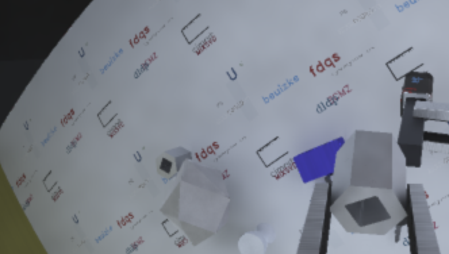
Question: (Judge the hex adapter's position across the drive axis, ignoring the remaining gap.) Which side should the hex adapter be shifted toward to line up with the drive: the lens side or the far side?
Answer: the far side
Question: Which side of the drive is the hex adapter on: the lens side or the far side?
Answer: the lens side
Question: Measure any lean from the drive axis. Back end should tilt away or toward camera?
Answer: toward
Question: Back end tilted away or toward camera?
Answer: away
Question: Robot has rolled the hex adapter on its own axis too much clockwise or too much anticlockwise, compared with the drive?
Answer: anticlockwise
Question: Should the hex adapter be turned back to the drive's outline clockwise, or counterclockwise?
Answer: clockwise
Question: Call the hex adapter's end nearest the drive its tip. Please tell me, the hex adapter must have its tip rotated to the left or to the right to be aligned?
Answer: To the right.
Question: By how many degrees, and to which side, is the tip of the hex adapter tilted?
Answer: 8° to the left
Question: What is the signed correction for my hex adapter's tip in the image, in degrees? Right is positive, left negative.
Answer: 8°
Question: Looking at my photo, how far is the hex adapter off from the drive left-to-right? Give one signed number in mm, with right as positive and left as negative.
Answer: -16.6 mm
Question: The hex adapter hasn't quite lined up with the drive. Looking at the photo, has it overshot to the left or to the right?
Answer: It has overshot to the left.
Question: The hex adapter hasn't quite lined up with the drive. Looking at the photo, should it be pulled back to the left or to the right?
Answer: It should be pulled back to the right.
